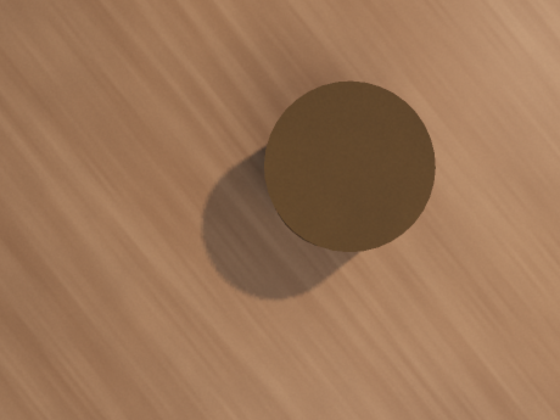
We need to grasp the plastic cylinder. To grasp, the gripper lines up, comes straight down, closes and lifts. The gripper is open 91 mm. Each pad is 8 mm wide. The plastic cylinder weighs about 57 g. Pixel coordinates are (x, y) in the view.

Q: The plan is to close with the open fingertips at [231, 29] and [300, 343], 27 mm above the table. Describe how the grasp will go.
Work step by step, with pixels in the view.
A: Way in: clear.
The fingers overlap it by 14 mm from their tips.
They meet a corner or a slope.
That's too steep for friction to hold.
Answer: It slips out as the fingers close.
